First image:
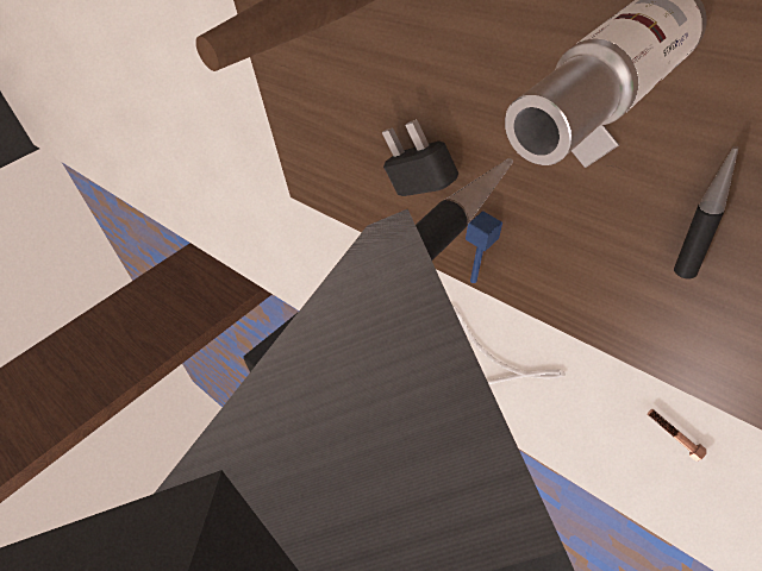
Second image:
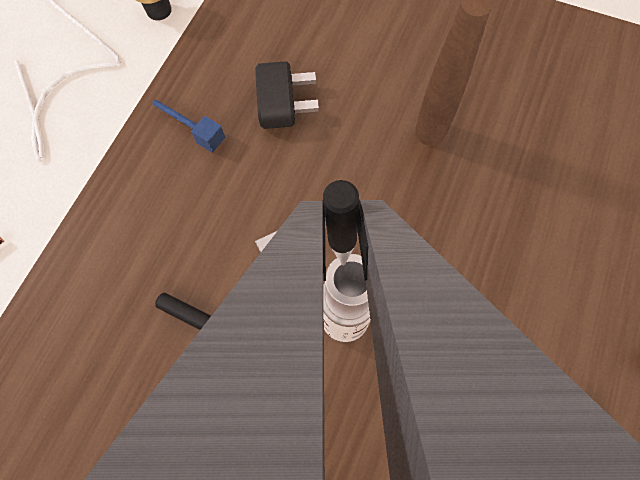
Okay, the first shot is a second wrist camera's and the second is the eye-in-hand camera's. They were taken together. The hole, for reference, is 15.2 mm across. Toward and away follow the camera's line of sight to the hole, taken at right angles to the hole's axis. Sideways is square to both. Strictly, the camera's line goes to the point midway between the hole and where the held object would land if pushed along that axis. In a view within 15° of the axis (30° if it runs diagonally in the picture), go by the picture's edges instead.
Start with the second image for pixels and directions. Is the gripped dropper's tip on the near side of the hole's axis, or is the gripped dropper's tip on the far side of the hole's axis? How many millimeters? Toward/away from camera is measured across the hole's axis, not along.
far side, 3.1 mm

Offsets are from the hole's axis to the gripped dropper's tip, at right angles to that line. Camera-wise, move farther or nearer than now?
Nearer

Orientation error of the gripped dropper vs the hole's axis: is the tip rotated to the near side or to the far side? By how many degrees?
far side, 1.3 degrees
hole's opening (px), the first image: (536, 131)
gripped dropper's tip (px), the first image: (510, 160)
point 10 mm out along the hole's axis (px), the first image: (516, 147)
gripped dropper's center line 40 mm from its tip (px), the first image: (427, 239)
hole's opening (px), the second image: (351, 278)
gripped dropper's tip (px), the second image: (343, 263)
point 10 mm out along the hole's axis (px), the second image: (353, 272)
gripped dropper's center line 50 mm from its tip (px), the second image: (341, 216)
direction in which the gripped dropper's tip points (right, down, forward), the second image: [0.06, 0.32, 0.94]
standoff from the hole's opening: 10.1 mm
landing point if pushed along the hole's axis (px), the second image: (342, 270)
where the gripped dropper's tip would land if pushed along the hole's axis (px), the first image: (529, 144)
